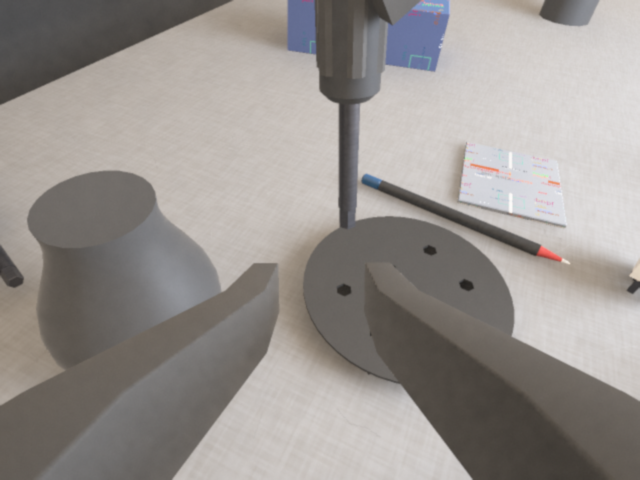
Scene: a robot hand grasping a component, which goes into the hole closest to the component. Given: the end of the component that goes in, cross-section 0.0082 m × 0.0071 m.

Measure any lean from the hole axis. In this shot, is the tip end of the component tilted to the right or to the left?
It's tilted to the right.
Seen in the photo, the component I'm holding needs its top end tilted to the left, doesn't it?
No
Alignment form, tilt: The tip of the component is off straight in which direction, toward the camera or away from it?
The tip is off straight by 7° toward the camera.
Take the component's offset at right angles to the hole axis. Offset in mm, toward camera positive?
1.2 mm
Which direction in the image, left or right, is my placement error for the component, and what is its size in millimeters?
Left, 3.2 mm
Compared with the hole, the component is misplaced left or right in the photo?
Left
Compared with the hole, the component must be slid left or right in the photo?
Right
